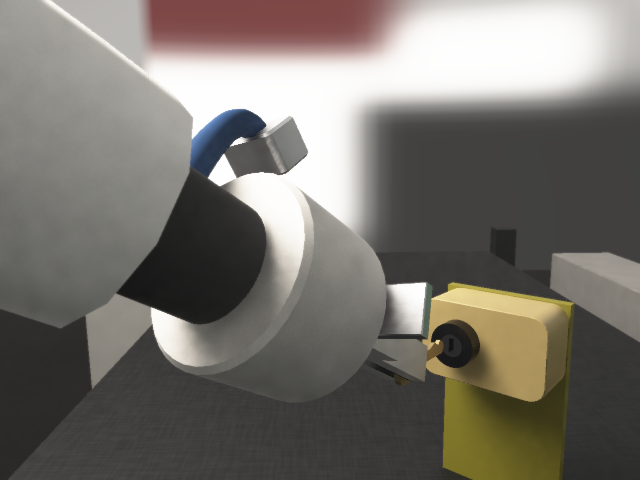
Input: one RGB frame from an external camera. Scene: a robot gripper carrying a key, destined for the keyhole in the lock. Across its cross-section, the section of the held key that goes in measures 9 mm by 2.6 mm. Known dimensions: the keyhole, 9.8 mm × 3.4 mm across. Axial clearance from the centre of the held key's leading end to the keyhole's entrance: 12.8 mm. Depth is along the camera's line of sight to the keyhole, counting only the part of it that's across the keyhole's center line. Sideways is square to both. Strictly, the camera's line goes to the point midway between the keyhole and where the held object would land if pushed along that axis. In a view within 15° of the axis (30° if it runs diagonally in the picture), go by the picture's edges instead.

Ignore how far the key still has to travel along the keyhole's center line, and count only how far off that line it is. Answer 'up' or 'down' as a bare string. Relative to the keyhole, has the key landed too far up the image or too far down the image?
up
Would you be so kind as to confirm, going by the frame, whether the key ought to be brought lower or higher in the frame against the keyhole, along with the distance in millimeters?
Lower, 3.7 mm
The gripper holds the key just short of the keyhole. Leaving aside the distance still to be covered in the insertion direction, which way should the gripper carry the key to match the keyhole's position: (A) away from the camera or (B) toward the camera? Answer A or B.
A
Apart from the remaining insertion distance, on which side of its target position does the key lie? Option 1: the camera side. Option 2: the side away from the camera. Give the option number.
1
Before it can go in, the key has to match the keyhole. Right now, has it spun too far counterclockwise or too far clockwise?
counterclockwise
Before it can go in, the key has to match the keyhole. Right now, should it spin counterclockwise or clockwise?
clockwise
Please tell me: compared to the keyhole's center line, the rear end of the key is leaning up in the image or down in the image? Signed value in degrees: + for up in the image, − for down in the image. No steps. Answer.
0
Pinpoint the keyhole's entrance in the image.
(451, 345)
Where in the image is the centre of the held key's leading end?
(441, 344)
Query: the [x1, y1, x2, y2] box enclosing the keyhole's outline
[448, 338, 453, 353]
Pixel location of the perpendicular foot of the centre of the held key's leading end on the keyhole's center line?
(441, 351)
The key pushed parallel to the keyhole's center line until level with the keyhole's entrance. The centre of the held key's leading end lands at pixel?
(451, 338)
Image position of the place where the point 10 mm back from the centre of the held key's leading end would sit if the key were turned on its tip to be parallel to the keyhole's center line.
(433, 348)
